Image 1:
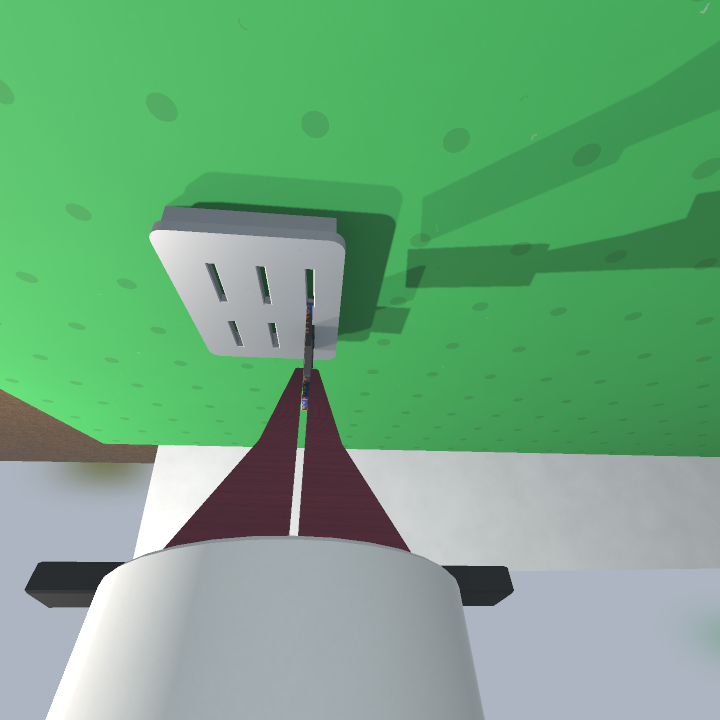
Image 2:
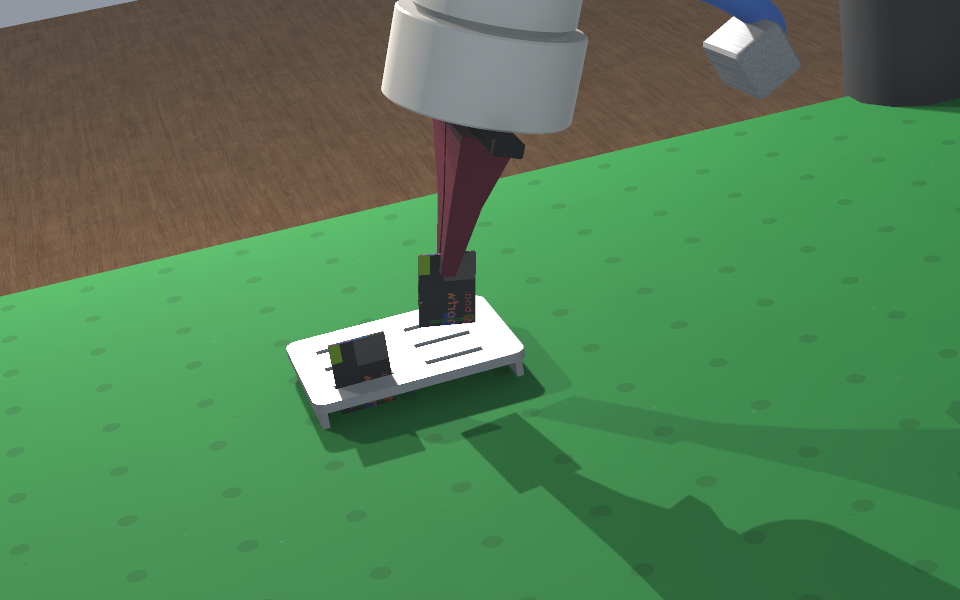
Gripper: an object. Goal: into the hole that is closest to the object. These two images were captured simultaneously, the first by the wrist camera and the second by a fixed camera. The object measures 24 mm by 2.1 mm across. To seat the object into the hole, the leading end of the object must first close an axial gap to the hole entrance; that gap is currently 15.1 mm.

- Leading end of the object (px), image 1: (308, 323)
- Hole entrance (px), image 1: (310, 289)
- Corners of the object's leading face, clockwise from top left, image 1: (307, 301), (312, 302), (309, 341), (304, 341)
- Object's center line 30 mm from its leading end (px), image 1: (305, 389)
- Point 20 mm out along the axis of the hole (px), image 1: (307, 332)
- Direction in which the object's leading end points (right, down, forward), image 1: [-0.04, -0.82, 0.57]
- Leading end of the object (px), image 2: (446, 324)
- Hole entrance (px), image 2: (454, 355)
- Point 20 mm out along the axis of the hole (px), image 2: (447, 313)
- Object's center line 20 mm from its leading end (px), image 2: (446, 280)
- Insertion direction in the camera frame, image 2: [0.14, 0.90, 0.42]
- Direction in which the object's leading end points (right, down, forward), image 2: [-0.01, 0.92, 0.40]
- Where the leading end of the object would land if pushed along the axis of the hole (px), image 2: (452, 356)
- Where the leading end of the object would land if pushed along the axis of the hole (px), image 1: (310, 291)
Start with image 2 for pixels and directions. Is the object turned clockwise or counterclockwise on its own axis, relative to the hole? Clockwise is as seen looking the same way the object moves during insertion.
Clockwise
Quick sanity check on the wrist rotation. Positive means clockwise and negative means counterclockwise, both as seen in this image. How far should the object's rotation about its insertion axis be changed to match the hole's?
-3°
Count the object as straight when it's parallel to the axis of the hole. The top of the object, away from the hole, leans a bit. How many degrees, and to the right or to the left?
9° to the right
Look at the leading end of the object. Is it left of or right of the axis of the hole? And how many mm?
Left, 1.1 mm
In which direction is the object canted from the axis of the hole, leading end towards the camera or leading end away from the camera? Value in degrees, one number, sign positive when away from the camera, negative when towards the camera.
-1
